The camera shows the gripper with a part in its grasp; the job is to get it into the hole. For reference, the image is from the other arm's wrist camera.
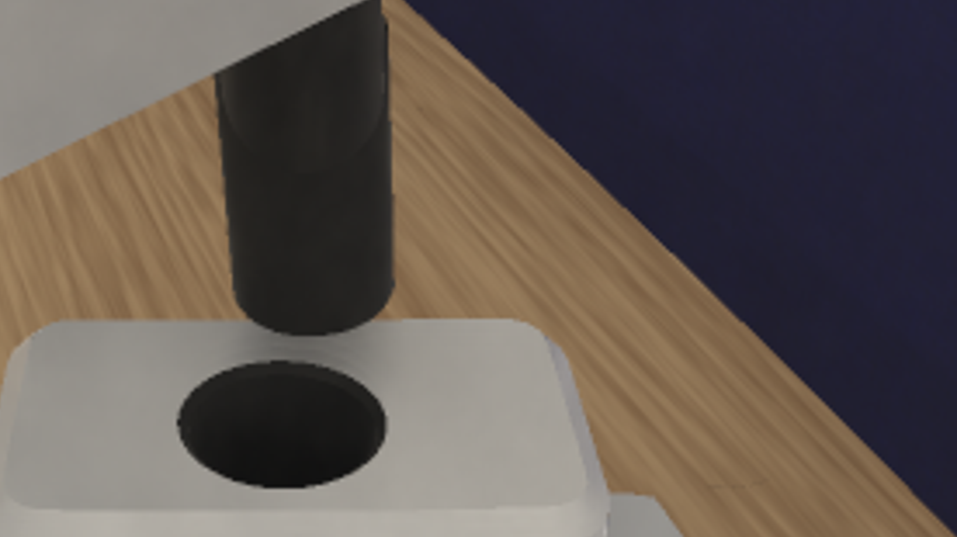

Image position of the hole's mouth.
[282, 421]

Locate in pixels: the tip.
[314, 291]

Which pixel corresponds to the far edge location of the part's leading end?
[314, 249]

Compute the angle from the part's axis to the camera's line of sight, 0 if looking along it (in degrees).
55

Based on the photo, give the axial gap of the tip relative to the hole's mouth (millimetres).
3

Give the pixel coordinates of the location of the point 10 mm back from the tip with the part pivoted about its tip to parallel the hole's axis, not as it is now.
[318, 155]

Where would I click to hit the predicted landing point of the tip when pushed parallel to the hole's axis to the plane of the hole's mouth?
[313, 323]

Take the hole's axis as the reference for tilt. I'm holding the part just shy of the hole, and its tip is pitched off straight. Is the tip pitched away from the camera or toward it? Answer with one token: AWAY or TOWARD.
AWAY

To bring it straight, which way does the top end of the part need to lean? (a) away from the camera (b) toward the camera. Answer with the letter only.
a

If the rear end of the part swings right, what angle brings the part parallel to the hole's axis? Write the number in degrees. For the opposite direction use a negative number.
4

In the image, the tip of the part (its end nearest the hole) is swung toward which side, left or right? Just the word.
right

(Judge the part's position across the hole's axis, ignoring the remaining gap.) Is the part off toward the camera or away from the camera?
away from the camera

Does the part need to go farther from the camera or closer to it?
Closer to the camera, by 11 mm.

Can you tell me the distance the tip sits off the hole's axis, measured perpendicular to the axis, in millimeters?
11
